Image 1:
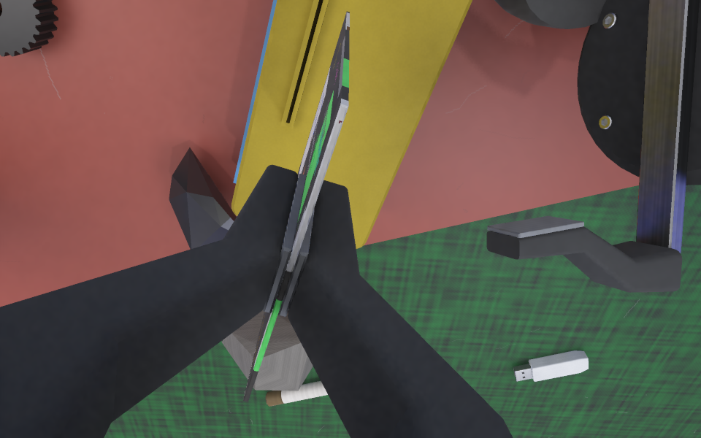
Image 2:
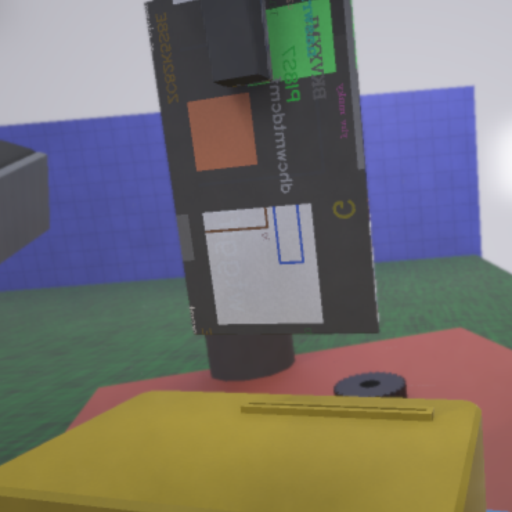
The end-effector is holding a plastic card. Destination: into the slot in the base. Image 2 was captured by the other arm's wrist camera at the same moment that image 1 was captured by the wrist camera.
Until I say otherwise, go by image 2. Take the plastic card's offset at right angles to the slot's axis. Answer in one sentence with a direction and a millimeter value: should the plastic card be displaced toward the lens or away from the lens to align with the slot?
It should be displaced 4 mm away from the lens.
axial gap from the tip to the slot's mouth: 24 mm
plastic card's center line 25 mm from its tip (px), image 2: (270, 239)
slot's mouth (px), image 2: (333, 406)
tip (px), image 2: (281, 333)
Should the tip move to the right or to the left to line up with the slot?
right
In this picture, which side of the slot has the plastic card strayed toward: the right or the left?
It has strayed toward the left.
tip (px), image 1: (320, 102)
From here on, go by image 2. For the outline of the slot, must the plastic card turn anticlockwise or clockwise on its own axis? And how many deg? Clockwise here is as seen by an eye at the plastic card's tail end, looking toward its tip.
0 degrees
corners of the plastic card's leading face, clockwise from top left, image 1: (345, 16), (348, 17), (300, 174), (297, 173)
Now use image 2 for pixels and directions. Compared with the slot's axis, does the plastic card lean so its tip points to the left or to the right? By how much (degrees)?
0 degrees
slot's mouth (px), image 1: (307, 50)
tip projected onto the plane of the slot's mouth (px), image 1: (324, 83)
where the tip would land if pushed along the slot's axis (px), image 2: (291, 418)
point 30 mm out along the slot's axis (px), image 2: (322, 303)
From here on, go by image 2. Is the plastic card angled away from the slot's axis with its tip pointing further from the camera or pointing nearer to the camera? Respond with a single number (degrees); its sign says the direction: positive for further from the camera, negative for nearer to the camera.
0
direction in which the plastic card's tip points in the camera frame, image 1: [0.00, -0.53, 0.85]
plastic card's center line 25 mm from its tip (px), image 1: (314, 131)
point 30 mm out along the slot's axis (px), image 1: (298, 70)
